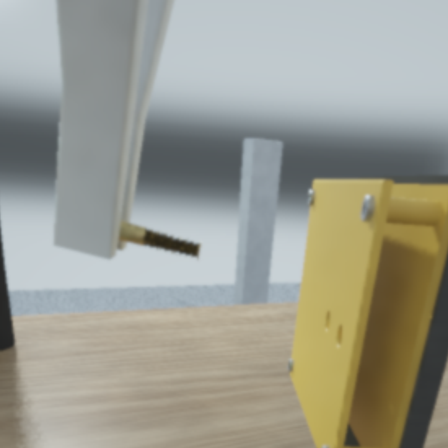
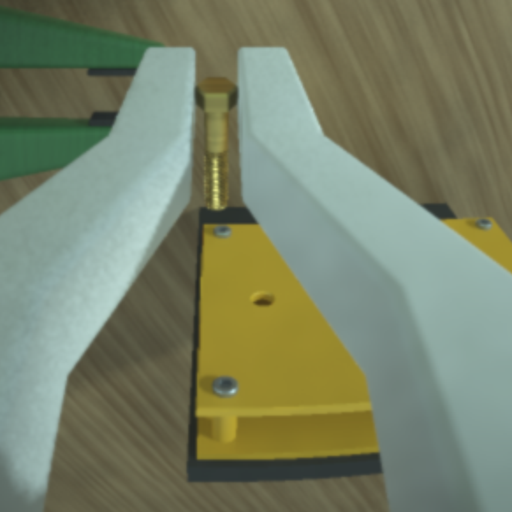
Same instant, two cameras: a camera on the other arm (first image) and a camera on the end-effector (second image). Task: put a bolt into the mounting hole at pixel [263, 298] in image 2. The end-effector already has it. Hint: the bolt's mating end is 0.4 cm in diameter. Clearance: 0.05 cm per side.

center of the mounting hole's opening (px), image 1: (339, 336)
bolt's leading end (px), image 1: (199, 251)
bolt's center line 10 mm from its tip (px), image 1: (154, 239)
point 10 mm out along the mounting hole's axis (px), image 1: (301, 333)
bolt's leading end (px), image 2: (216, 203)
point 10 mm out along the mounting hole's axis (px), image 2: (265, 264)
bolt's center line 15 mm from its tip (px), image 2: (216, 132)
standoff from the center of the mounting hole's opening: 36 mm
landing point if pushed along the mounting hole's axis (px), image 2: (214, 353)
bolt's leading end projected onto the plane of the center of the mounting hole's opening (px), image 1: (364, 262)
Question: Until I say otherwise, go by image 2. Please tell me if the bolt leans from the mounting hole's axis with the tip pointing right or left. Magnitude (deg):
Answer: 0°
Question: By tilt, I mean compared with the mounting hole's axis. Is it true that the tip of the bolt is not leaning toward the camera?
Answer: Yes
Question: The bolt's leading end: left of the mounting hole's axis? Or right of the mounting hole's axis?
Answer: left
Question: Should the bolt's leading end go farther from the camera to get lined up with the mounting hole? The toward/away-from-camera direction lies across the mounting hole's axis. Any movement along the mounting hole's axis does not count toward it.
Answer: yes
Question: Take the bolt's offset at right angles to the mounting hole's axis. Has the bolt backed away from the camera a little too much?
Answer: No
